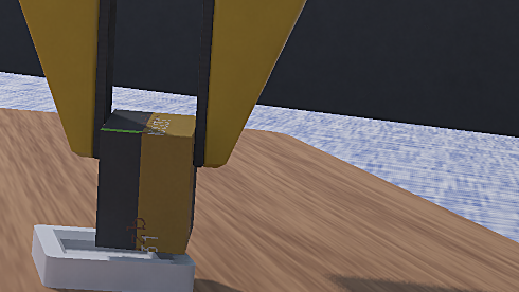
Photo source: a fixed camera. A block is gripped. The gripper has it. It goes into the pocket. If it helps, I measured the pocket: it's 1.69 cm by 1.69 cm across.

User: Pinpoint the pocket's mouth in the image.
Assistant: (111, 244)

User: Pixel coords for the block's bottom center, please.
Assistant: (145, 236)

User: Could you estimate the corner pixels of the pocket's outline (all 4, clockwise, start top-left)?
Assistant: (60, 231), (149, 237), (165, 257), (71, 252)

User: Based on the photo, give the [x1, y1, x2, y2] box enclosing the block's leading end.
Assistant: [95, 219, 193, 255]

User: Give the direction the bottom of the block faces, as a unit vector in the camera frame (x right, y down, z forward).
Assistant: [-0.06, 0.96, 0.27]

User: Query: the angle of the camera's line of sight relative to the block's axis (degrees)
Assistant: 71°

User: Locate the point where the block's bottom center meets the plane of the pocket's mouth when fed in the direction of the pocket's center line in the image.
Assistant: (144, 247)

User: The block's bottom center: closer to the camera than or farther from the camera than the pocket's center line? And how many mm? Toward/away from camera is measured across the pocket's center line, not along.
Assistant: closer, 0.2 mm

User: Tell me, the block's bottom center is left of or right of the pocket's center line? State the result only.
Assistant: right

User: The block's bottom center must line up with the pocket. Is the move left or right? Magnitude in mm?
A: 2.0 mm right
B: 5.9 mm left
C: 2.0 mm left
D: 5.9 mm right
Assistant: B

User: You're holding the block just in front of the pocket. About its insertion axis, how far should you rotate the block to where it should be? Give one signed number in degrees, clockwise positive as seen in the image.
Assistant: -17°

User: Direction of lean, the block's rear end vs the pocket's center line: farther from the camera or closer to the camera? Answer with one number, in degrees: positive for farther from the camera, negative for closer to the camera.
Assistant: -7

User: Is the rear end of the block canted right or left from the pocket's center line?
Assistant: left

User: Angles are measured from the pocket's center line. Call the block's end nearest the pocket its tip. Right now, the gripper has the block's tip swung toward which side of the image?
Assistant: Right
